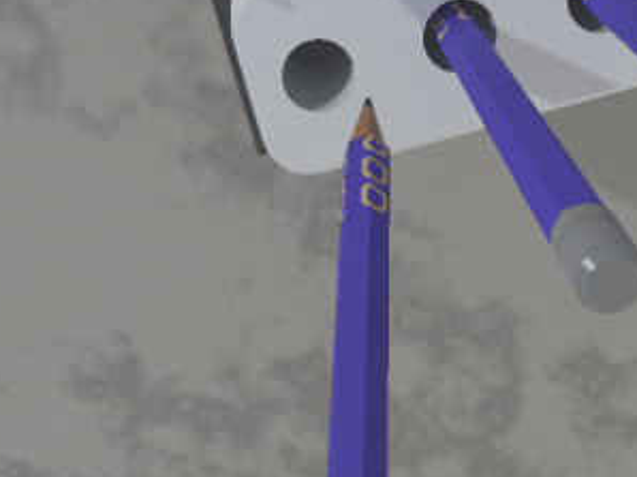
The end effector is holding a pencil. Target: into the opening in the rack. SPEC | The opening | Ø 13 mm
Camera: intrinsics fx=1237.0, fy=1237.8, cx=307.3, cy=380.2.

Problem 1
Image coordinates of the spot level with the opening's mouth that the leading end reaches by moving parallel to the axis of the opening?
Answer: [362, 79]

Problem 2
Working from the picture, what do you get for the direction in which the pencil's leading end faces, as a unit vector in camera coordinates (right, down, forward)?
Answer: [0.05, -0.70, 0.71]

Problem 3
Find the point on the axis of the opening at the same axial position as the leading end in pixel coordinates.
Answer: [322, 94]

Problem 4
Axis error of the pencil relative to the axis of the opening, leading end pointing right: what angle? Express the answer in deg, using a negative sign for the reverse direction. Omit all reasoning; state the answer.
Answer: +9

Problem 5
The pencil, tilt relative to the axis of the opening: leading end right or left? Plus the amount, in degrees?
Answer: 9° right

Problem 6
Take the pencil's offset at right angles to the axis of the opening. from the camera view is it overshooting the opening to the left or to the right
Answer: to the right

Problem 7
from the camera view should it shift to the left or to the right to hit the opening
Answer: to the left

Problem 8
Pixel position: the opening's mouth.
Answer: [318, 75]

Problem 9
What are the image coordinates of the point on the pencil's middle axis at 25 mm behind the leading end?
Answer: [365, 186]

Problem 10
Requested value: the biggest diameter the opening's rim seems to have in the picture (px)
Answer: 74

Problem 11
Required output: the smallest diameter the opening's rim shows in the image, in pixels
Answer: 72

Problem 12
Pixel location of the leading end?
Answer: [368, 98]

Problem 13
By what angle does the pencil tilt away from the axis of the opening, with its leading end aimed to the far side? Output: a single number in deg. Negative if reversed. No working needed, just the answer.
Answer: -14

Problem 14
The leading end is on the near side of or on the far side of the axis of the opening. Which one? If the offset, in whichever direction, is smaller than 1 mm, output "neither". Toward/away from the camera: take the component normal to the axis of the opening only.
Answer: Far side

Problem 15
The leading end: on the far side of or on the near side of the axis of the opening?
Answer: Far side

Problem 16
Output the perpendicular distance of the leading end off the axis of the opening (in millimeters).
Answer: 8
